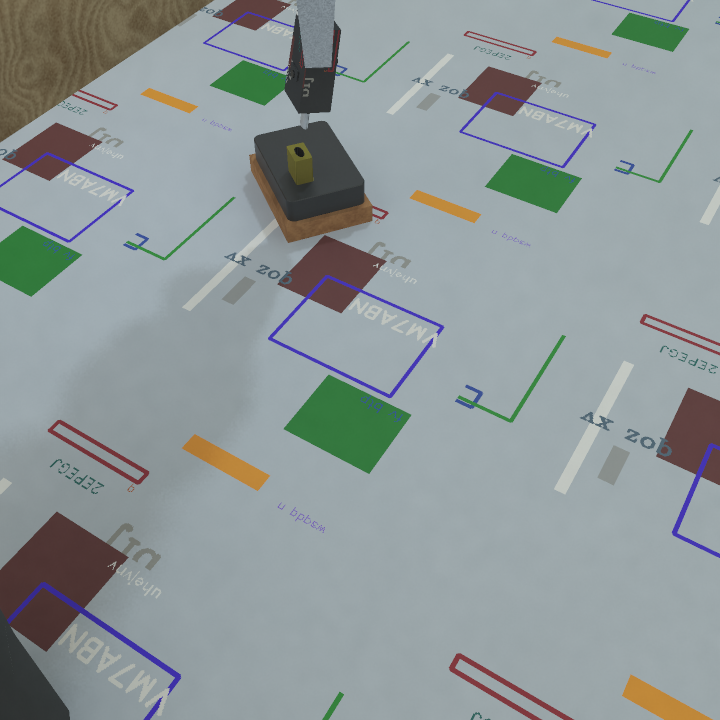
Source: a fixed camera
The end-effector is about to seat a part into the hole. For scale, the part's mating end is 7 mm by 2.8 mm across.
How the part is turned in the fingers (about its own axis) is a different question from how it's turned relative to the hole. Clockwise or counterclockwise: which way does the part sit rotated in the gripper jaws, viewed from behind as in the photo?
Counterclockwise
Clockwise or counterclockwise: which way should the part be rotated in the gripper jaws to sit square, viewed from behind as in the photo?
Clockwise
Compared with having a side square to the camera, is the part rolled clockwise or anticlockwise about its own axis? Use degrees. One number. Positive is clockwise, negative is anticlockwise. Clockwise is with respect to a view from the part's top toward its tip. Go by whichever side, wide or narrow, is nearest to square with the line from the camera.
-23.5
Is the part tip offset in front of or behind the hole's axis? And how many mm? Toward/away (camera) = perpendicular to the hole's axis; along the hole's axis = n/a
Behind, 1 mm
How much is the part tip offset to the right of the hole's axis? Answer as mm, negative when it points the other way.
3
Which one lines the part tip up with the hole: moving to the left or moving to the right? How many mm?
Left, 3 mm
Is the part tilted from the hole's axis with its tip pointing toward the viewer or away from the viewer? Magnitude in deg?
Toward, 2.8°
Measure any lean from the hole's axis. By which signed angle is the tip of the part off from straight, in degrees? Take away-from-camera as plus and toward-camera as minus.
-2.8°
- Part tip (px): (303, 125)
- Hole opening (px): (299, 151)
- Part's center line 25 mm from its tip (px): (311, 74)
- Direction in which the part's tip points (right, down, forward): [-0.17, 0.68, 0.71]
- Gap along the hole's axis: 13 mm
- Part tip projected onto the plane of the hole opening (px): (305, 150)
